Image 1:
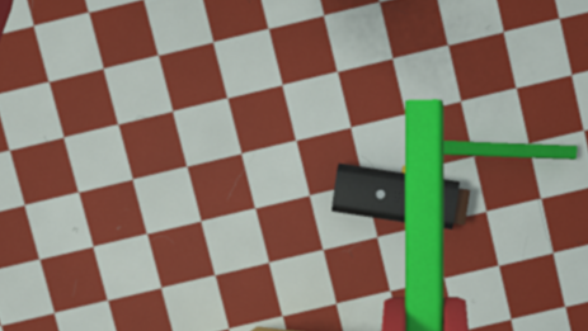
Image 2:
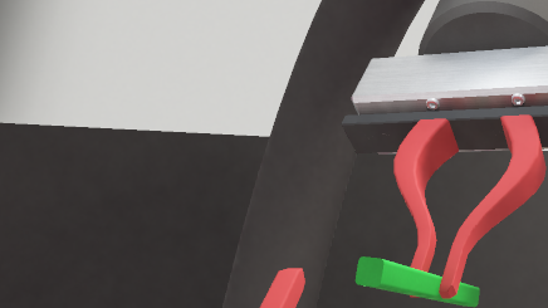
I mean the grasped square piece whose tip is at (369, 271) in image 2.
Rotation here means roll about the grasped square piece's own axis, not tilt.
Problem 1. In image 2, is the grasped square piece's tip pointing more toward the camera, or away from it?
Toward
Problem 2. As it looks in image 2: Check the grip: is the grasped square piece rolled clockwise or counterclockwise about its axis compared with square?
Clockwise
